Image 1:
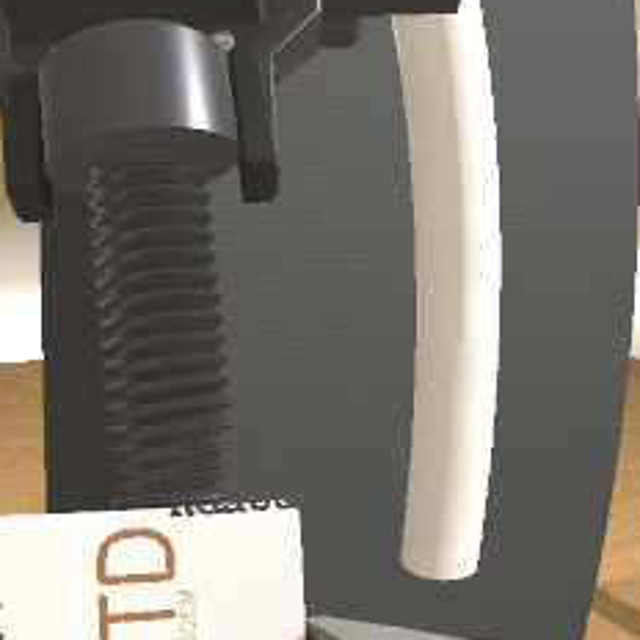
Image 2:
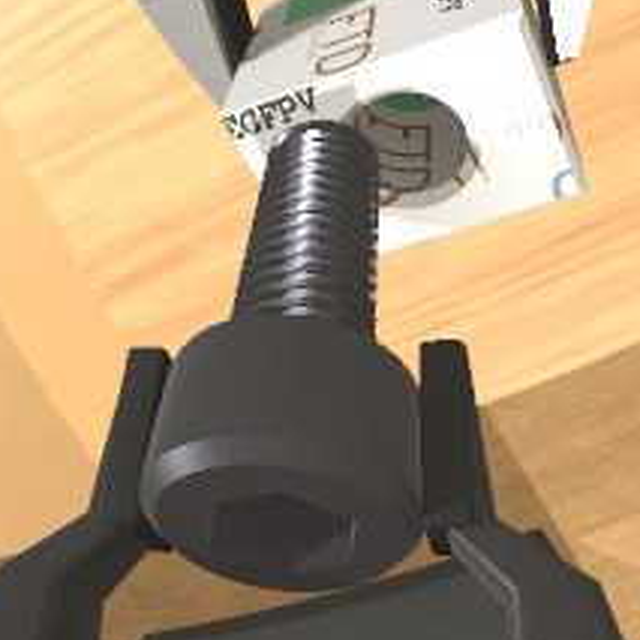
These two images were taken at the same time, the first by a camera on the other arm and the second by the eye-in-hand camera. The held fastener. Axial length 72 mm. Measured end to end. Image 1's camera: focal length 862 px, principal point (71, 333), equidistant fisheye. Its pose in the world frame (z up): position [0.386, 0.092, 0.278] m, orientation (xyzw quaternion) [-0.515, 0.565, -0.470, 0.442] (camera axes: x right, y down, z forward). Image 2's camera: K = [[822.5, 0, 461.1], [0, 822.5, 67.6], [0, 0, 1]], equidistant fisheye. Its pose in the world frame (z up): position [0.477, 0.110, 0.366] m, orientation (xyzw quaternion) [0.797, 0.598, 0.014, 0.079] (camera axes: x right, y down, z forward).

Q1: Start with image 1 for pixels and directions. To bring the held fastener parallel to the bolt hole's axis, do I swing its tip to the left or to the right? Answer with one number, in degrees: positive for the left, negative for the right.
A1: 2
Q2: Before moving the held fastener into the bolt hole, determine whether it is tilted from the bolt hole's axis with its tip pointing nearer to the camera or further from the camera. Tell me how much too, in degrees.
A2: 2° further
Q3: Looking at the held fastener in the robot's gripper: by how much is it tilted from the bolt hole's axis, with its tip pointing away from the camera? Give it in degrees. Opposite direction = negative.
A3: 2
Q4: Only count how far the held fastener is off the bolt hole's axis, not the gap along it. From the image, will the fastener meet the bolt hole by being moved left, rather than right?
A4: Yes
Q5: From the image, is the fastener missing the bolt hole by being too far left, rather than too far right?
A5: No
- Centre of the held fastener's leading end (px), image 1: (176, 503)
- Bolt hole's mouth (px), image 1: (79, 512)
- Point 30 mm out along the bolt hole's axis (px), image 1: (70, 316)
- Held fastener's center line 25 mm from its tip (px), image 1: (161, 338)
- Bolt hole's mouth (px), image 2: (406, 151)
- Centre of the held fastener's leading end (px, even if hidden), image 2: (324, 166)
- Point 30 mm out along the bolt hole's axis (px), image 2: (403, 272)
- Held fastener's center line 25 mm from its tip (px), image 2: (311, 259)
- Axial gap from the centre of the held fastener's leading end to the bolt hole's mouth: 1 mm
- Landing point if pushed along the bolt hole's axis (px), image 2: (324, 164)
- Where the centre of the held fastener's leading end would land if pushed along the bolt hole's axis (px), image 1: (176, 507)
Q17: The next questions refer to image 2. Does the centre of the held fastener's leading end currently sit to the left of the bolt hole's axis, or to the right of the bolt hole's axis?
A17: Left
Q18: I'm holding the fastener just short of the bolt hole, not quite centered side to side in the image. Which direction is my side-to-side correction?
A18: Rightward.
